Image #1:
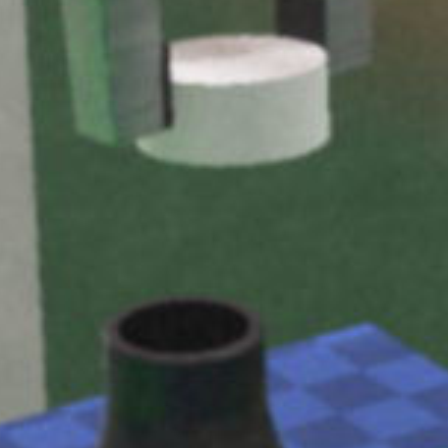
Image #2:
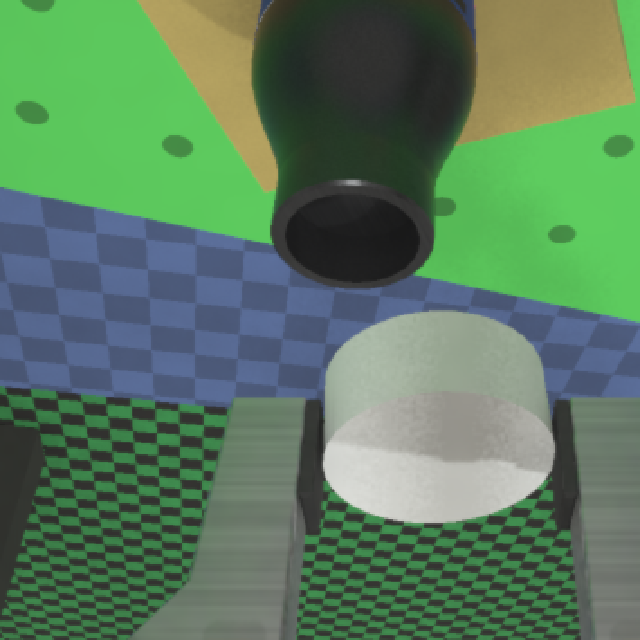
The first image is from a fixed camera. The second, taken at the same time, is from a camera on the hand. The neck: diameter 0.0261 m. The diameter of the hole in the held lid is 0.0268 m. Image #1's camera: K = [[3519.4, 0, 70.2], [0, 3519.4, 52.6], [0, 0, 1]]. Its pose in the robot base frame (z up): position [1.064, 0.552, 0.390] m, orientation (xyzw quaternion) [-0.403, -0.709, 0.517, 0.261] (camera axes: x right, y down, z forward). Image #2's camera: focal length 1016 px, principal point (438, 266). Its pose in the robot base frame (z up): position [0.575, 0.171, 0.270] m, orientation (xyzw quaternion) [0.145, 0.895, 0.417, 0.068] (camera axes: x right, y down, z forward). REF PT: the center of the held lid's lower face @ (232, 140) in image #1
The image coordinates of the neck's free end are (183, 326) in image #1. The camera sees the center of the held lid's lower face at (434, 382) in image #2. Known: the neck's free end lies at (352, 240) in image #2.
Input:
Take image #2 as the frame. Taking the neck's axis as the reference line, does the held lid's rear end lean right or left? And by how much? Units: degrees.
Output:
3 degrees right
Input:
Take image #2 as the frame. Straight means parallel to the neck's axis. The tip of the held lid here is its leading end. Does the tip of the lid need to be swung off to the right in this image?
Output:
Yes.
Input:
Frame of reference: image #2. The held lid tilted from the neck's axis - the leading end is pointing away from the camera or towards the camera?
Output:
away
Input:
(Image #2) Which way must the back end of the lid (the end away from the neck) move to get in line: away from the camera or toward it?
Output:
Away from the camera
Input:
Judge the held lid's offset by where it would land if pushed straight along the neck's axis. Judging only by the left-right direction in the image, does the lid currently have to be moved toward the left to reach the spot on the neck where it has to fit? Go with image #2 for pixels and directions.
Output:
Yes
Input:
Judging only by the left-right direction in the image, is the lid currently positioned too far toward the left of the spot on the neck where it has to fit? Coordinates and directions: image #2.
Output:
No
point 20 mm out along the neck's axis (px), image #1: (179, 210)
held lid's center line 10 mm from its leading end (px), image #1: (230, 79)
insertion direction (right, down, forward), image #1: [0.05, 0.94, 0.33]
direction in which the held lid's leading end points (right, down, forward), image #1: [0.05, 0.97, 0.24]
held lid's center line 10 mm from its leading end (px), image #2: (438, 441)
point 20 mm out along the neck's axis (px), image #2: (345, 342)
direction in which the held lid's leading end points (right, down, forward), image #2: [-0.06, -0.71, 0.70]
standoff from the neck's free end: 27.9 mm
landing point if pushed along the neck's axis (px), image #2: (434, 233)
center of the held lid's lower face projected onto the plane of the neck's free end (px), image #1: (238, 301)
